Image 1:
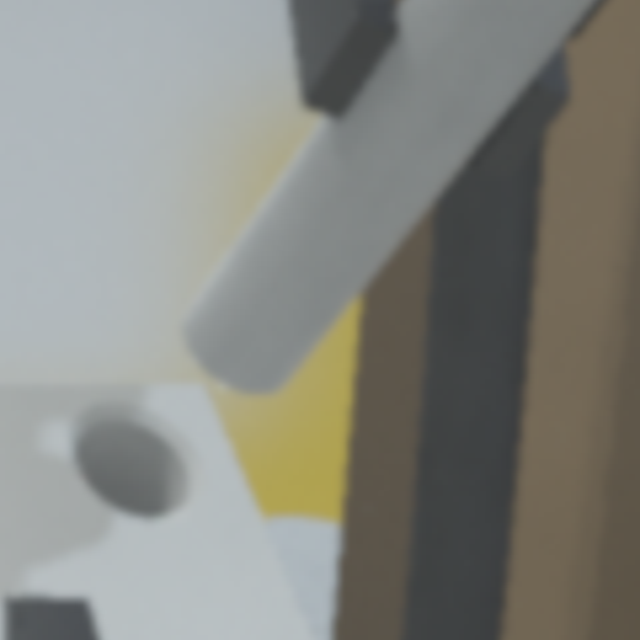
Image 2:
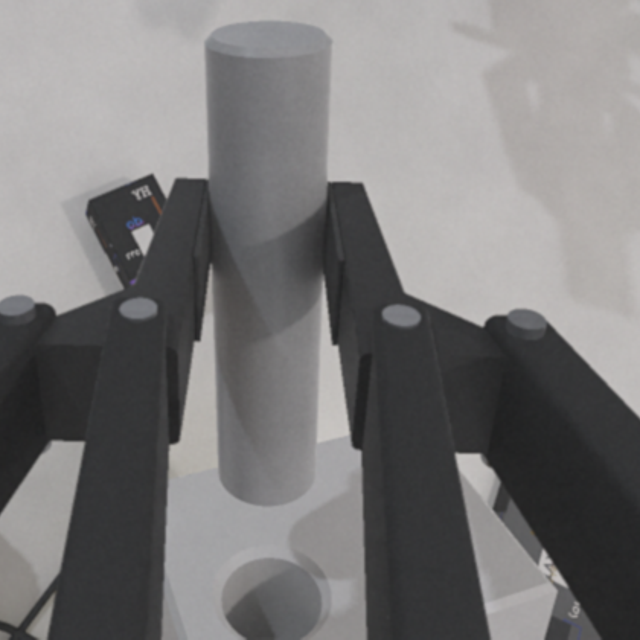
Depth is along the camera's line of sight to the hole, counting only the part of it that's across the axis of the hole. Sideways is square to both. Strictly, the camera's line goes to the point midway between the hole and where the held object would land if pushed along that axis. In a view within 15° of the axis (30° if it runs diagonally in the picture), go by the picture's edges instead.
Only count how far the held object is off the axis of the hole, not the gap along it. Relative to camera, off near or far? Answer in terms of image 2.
Far
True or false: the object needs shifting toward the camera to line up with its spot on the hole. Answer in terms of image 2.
True
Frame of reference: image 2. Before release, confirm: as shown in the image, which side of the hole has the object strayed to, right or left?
Left
